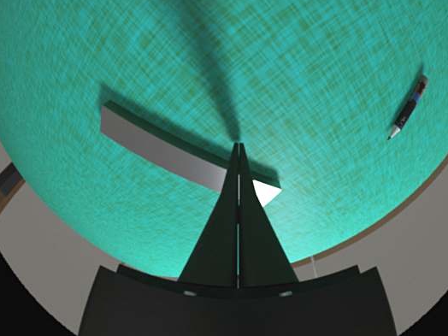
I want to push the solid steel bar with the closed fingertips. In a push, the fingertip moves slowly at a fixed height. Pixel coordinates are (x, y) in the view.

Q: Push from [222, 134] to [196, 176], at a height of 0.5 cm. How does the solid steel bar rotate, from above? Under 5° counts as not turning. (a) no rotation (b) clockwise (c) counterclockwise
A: b

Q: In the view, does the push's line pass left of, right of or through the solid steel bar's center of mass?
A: Right of it

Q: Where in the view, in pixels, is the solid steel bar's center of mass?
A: [187, 161]
